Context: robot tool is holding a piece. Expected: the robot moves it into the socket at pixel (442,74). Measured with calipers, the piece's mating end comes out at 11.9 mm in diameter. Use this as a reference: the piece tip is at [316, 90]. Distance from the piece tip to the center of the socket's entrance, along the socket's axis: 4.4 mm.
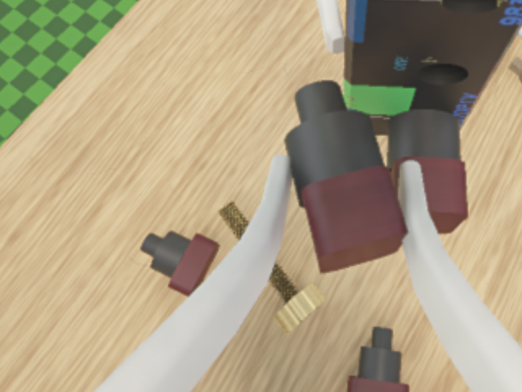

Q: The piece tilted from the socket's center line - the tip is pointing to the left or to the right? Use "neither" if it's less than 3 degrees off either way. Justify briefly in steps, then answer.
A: Tip at [316, 90]
30 mm back along its center line: [349, 210]
If it were straight, that would be at [307, 214]
The difference has a component of 41.0 px to the right
At about 4.45 px/mm, that's 41.0 / 4.45 = 9.2 mm
Its back end leans asin(9.2 / 30) = 18° that way, so its tip points to the left
=> left
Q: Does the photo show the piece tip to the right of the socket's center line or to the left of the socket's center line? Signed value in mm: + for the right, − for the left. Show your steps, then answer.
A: Tip at [316, 90], socket at [442, 74]
Gap along the axis ≈ 4.4 mm
Pushed straight in, it lands at [317, 74]
Its miss has a component of 124.6 px to the left
Scale that way ≈ 4.05 px/mm
Offset = 124.6 / 4.05 = 30.8 mm
=> -30.8
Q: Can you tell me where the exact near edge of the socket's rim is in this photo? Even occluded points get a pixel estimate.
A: [445, 63]
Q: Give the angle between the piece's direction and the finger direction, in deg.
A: 43
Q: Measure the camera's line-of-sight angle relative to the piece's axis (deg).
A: 67
